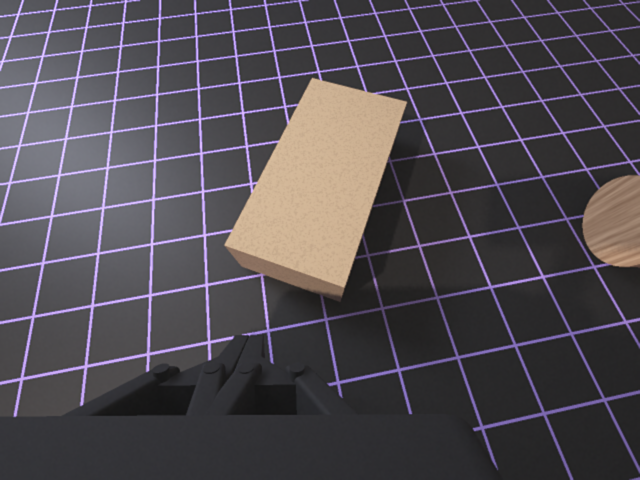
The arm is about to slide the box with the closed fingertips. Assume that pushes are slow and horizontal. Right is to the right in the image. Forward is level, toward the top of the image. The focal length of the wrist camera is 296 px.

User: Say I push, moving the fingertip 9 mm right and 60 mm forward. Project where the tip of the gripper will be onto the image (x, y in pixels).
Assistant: (281, 221)

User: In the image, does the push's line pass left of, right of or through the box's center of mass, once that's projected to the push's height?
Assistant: Left of it

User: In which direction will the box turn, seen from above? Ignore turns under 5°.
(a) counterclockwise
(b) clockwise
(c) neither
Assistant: b
